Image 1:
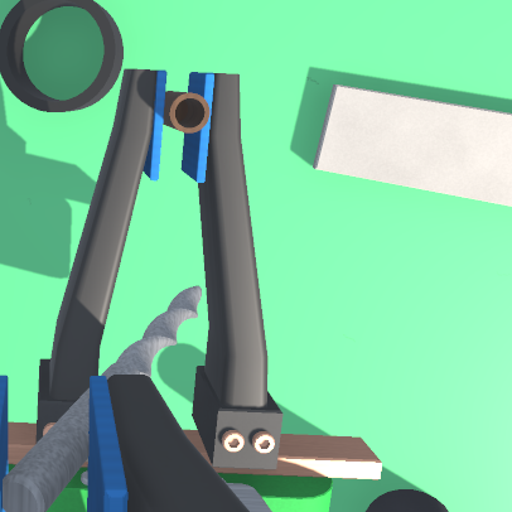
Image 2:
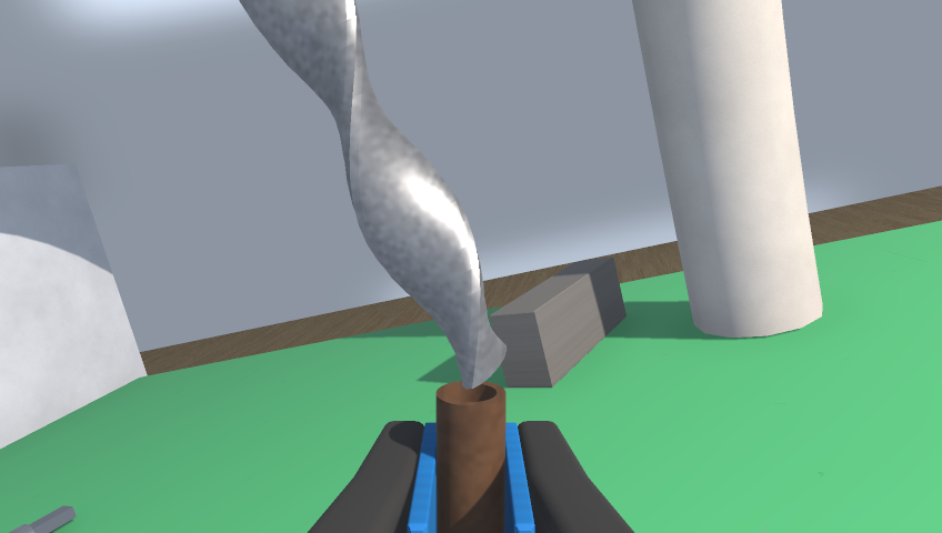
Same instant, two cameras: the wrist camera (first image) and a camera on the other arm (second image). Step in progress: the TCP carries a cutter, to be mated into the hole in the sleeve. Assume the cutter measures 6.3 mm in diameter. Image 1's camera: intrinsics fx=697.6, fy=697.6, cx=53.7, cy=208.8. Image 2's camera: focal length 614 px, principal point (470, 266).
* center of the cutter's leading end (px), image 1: (193, 298)
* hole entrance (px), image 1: (189, 113)
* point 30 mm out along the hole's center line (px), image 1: (220, 120)
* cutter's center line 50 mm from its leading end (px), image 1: (111, 394)
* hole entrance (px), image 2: (471, 392)
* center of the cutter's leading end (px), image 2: (485, 364)
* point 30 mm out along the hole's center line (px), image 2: (471, 162)
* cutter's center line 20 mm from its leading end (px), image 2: (339, 76)
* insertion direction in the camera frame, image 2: [0.00, 0.99, 0.16]
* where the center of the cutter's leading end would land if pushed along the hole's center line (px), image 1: (180, 276)

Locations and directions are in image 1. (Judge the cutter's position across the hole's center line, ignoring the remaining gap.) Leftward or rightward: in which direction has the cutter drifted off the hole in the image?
Leftward

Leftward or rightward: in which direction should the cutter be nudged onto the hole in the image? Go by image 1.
Rightward

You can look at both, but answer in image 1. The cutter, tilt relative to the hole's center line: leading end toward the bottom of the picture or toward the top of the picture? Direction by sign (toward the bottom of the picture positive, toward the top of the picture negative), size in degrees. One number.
-1

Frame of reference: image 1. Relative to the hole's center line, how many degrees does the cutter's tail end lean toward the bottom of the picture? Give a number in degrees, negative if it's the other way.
1

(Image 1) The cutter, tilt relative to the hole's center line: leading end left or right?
right

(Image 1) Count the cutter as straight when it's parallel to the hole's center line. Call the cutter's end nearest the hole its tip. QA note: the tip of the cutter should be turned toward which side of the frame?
Left

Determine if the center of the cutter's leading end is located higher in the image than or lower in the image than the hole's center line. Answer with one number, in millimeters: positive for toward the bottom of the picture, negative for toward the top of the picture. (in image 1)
39.3

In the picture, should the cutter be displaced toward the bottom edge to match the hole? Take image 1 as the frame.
No
